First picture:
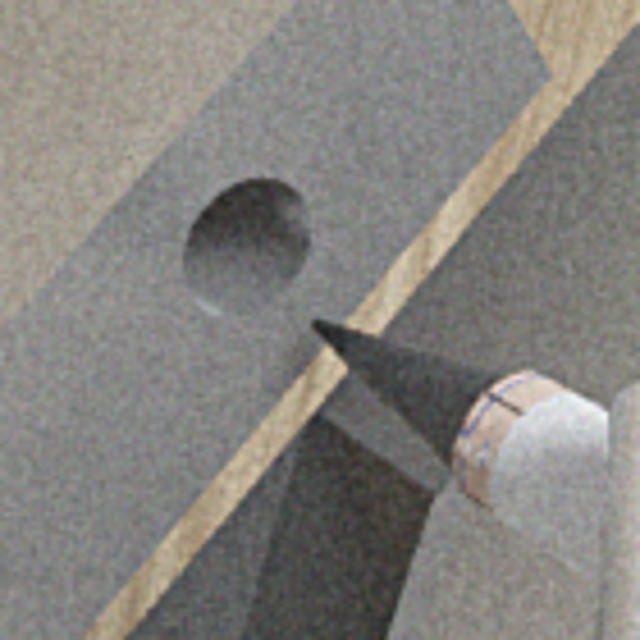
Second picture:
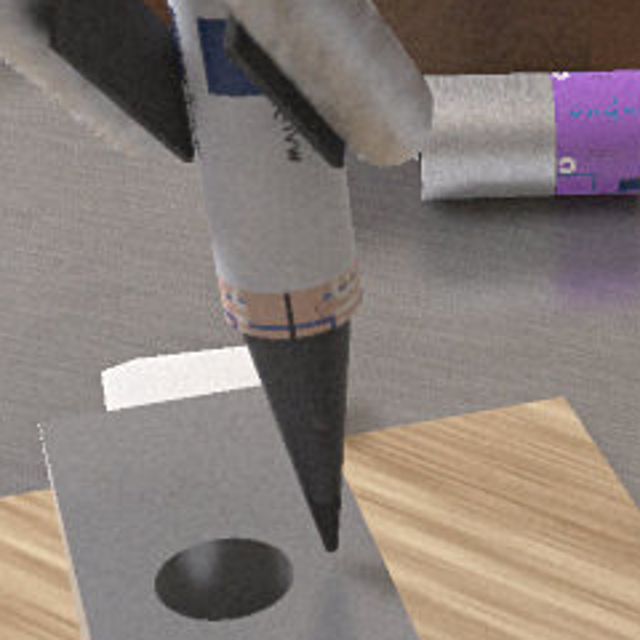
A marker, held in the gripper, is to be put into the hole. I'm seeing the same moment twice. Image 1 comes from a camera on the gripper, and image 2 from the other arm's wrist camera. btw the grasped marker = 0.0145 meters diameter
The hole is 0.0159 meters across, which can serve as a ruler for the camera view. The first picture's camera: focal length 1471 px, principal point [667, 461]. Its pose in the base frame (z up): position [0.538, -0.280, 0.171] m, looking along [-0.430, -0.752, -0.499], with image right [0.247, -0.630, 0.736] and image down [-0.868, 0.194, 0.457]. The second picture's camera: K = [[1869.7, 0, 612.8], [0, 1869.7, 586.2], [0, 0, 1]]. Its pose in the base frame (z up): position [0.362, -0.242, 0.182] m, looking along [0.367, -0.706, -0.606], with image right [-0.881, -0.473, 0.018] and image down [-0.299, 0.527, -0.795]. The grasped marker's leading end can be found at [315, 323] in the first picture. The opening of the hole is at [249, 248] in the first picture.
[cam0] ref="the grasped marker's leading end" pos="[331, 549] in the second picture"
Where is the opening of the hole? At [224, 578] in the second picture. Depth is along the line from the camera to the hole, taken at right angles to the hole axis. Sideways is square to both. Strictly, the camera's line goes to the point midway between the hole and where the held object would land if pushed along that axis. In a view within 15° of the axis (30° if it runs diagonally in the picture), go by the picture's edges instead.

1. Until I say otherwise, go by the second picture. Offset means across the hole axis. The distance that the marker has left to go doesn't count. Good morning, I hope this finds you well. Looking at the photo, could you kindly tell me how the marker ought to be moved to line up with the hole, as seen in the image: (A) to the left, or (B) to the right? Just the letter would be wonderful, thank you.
A

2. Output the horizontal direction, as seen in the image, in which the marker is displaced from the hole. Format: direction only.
right

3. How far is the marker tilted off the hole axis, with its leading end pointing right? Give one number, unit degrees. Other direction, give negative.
3

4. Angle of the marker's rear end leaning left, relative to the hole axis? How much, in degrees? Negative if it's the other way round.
3

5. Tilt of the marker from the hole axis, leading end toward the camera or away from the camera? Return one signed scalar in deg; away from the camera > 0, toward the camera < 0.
-1

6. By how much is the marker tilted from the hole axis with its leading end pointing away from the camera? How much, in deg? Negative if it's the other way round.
-1

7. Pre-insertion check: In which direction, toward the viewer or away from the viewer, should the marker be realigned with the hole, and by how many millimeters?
Toward the viewer, 1 mm

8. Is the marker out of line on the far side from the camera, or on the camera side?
On the far side from the camera, 1 mm.
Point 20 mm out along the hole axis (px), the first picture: [370, 326]
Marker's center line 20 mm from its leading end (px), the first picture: [431, 393]
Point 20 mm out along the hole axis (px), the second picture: [204, 431]
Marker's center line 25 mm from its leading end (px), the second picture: [302, 360]
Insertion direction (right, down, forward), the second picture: [-0.02, 0.80, 0.61]
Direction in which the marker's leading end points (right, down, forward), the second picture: [0.04, 0.80, 0.60]
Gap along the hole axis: 2 mm
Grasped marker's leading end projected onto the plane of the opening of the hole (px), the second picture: [332, 562]
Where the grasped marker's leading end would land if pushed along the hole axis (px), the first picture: [304, 316]

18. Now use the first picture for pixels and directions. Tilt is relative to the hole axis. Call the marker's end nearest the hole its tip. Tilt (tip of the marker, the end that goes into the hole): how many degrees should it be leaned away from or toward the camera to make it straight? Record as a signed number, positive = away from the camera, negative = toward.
-3°
